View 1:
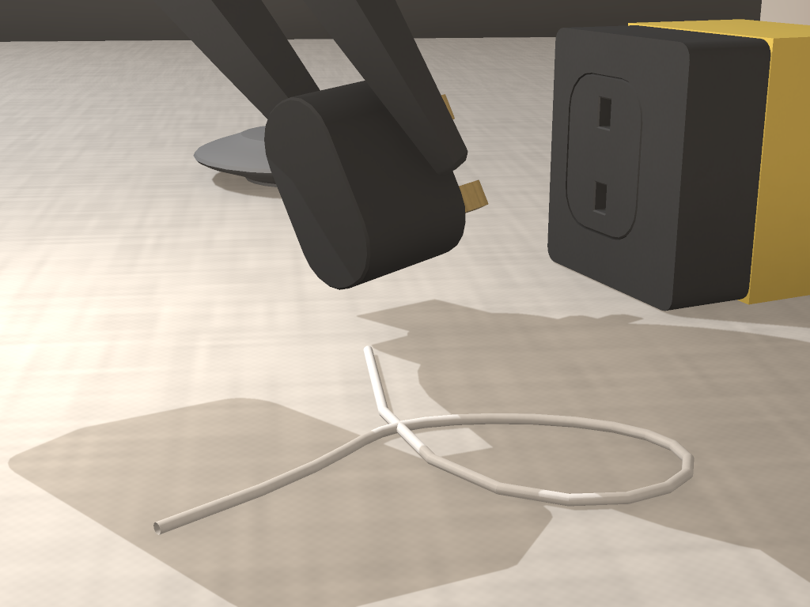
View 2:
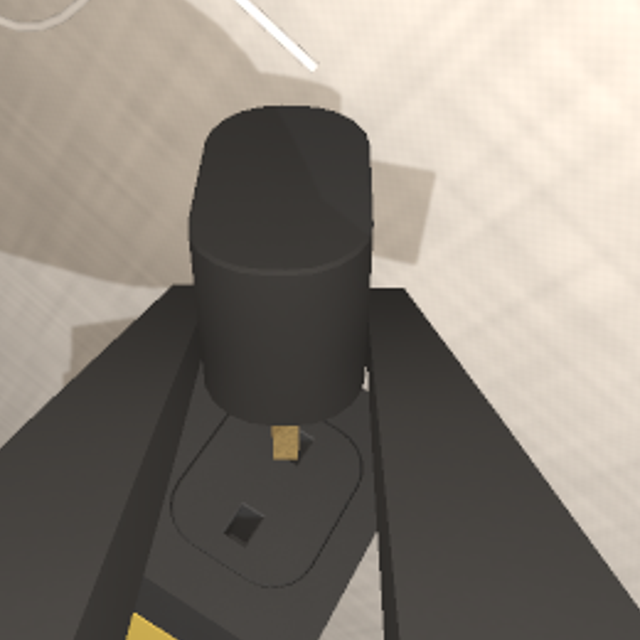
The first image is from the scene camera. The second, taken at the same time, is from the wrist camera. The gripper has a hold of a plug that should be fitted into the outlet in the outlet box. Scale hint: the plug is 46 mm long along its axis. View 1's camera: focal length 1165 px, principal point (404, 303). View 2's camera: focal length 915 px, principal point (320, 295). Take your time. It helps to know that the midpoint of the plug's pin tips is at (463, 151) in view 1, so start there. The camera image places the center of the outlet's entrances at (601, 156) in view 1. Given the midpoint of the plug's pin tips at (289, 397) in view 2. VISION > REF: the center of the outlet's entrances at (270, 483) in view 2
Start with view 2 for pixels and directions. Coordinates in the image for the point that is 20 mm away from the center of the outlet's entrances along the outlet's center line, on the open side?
(289, 441)

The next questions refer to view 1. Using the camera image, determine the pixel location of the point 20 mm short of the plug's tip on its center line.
(402, 169)

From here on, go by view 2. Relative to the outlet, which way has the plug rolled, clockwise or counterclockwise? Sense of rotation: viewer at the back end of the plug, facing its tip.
counterclockwise

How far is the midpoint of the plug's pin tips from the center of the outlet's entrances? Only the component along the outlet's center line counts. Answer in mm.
41.6 mm

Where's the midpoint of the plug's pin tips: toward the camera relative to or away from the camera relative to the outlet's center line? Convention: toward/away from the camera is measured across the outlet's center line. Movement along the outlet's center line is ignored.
toward

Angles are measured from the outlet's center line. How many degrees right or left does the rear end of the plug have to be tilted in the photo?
16° right.

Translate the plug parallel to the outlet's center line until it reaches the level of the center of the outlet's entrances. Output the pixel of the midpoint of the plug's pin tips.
(249, 493)

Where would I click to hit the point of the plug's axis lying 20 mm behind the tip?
(287, 312)

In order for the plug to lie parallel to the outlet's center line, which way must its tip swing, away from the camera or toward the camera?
away

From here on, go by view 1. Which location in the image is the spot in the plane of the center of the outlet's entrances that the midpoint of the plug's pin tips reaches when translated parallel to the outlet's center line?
(608, 139)
